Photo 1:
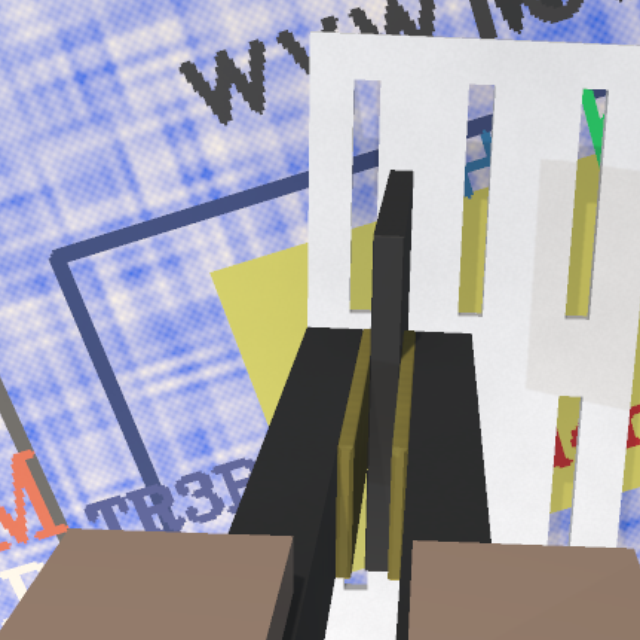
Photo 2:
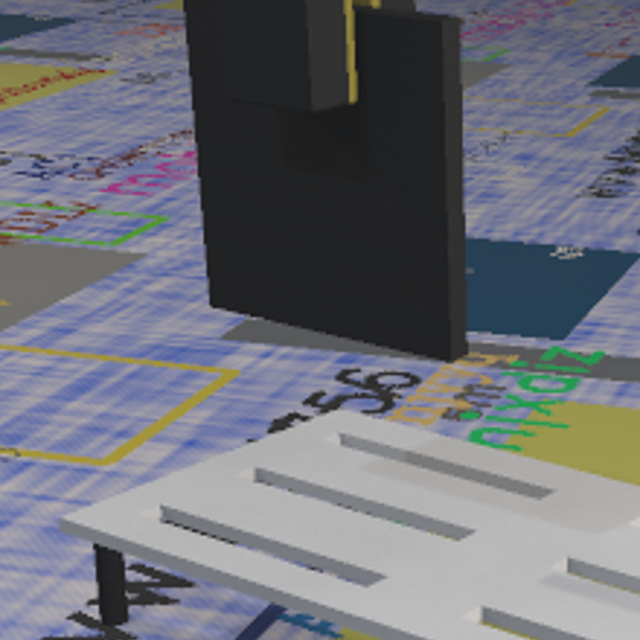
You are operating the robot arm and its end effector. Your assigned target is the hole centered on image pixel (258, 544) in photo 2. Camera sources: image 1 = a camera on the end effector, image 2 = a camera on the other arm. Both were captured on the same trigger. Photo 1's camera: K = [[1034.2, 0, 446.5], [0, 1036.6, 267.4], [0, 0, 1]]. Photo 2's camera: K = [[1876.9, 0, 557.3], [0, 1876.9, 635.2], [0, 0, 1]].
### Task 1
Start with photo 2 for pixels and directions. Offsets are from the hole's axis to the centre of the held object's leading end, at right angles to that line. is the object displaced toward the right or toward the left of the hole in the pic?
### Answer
toward the right
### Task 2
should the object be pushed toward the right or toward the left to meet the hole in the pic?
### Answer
toward the left
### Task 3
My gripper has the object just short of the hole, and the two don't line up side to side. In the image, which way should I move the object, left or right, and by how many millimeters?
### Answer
Left, 13.4 mm
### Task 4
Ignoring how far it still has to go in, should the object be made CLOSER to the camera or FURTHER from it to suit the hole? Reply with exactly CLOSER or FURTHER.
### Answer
FURTHER
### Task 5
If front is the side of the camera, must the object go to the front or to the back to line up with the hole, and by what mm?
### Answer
To the back, 2.1 mm.
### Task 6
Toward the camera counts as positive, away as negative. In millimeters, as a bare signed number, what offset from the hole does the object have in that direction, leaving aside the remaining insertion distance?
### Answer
2.1
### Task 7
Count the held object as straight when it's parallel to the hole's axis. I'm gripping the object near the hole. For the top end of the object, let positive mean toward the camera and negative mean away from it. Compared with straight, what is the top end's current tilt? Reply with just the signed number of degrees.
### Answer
2
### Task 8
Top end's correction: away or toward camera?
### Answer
away
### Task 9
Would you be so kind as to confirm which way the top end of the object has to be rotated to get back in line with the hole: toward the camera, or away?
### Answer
Away
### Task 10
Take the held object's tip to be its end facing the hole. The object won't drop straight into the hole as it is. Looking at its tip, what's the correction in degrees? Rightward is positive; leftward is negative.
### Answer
-2°
